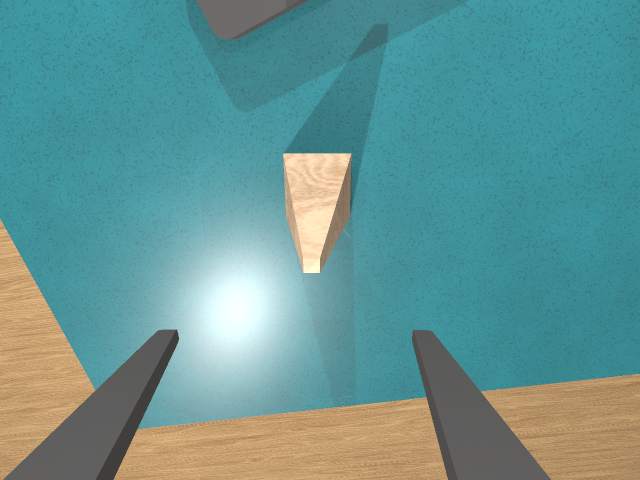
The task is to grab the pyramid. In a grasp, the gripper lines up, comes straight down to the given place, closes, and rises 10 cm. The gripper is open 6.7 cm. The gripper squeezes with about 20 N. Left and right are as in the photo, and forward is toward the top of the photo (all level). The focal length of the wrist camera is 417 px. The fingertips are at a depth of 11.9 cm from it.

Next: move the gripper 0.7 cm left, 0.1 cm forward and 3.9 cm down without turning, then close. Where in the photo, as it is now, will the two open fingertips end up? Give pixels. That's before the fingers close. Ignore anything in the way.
[192, 263] and [373, 263]

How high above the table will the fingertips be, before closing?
7.8 cm

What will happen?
It's held firmly, and lifts cleanly.

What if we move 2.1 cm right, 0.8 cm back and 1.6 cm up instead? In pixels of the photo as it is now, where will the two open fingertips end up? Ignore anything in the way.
[242, 399] and [502, 401]

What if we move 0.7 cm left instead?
[153, 333] and [386, 334]

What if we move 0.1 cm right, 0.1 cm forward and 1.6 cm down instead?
[195, 300] and [405, 300]

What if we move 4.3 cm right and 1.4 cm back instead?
[327, 373] and [553, 374]

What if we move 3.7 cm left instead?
[50, 332] and [281, 333]

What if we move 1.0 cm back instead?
[183, 360] and [409, 361]
